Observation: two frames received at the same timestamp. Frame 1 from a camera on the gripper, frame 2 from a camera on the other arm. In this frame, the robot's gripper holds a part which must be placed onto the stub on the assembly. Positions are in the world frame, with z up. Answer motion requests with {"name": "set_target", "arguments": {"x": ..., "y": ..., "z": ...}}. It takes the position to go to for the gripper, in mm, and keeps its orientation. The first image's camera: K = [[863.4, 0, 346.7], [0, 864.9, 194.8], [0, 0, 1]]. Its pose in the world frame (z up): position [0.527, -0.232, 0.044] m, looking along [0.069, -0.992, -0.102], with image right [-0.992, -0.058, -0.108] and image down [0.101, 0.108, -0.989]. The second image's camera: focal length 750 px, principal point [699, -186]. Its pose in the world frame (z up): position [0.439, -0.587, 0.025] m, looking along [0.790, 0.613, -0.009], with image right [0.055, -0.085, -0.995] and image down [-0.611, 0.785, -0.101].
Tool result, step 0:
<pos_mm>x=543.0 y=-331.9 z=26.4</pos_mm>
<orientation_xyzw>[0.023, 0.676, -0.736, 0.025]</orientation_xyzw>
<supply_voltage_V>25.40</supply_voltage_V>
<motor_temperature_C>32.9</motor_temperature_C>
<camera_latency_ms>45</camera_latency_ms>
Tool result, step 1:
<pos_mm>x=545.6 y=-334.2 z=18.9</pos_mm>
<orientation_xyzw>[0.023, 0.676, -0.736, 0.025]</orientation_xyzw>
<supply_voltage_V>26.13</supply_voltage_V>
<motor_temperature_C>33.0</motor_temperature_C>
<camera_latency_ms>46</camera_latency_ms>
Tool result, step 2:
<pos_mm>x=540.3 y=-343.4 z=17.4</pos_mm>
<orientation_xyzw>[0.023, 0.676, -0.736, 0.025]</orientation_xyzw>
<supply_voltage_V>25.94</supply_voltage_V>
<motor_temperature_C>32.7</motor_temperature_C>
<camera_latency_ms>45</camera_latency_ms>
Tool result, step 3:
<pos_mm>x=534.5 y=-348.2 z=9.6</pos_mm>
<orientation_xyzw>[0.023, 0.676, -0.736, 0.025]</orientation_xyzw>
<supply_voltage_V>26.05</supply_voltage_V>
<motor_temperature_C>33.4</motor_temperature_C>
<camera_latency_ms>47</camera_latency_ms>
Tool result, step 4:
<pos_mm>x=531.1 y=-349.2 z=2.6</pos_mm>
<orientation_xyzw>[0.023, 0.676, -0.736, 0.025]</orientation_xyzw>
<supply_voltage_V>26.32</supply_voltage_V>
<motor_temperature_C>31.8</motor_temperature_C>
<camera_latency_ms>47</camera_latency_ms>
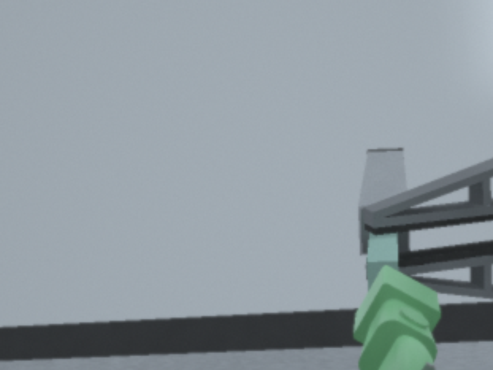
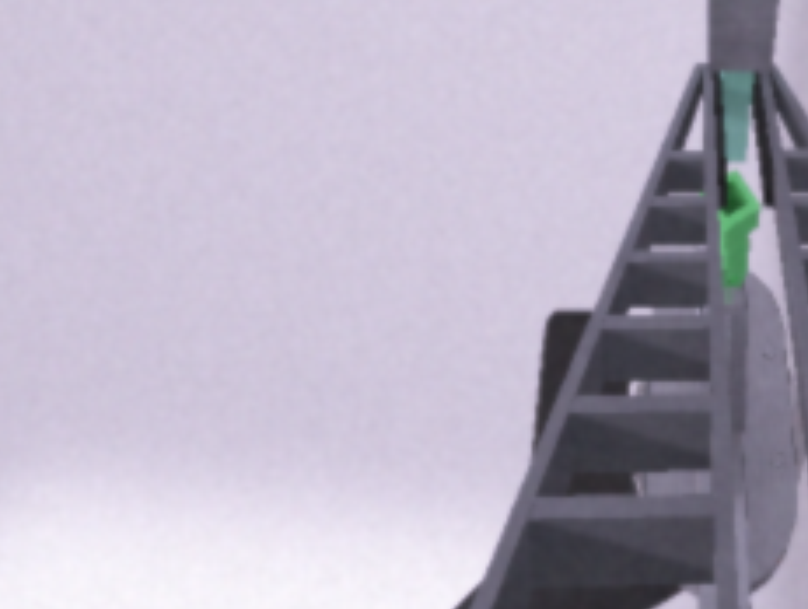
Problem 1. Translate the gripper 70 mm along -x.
{"name": "set_target", "arguments": {"x": 461.1, "y": -349.2, "z": 2.6}}
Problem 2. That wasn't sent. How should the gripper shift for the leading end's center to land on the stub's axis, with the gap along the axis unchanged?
{"name": "set_target", "arguments": {"x": 533.8, "y": -349.2, "z": 2.7}}
